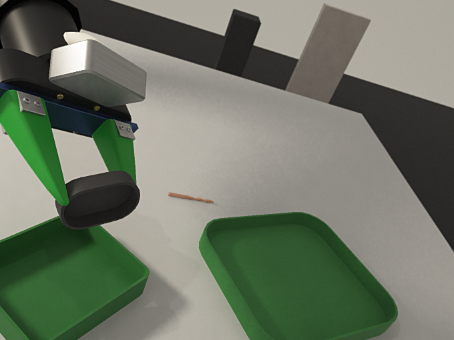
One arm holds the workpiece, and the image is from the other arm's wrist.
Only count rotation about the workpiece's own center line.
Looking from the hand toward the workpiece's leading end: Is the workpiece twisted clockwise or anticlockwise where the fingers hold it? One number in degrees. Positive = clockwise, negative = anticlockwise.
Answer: 30
